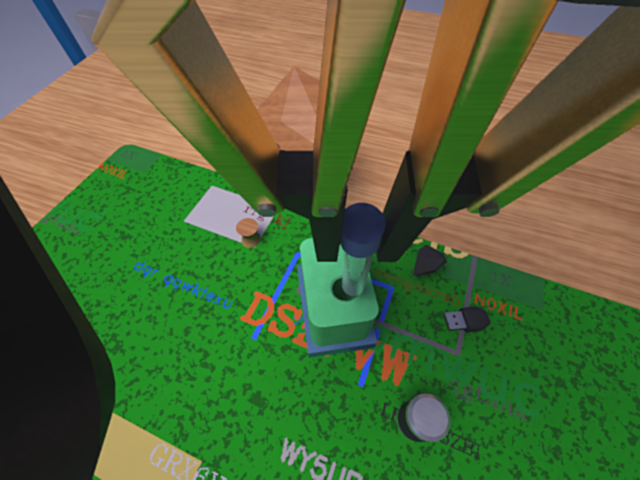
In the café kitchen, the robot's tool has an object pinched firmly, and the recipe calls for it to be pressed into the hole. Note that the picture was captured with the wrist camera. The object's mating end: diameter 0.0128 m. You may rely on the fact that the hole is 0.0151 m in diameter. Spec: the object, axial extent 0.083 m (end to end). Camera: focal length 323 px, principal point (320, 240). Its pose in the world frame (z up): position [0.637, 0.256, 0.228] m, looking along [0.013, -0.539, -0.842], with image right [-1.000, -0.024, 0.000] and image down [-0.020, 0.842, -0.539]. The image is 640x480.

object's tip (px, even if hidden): (353, 285)
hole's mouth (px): (345, 287)
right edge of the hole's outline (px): (357, 290)
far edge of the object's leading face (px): (355, 275)
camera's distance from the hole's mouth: 19.2 cm
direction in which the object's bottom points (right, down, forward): [0.06, 0.38, 0.92]
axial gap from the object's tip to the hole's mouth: 6 mm
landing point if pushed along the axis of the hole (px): (352, 289)
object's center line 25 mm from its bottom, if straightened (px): (357, 264)
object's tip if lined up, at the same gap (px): (345, 283)
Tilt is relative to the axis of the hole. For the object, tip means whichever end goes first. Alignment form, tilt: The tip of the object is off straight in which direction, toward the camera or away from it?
The tip is off straight by 11° away from the camera.
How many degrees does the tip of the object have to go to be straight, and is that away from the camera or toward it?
11°, toward the camera
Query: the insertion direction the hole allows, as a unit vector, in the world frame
[0.00, 0.00, -1.00]
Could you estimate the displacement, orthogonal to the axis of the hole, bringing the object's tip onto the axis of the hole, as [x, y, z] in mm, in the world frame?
[4.4, -1.0, 0.0]
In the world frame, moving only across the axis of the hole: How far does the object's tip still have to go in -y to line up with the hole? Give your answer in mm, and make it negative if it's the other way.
1
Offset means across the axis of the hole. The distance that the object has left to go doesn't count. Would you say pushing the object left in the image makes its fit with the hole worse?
No
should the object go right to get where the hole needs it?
no
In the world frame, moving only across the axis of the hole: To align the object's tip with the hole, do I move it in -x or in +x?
+x
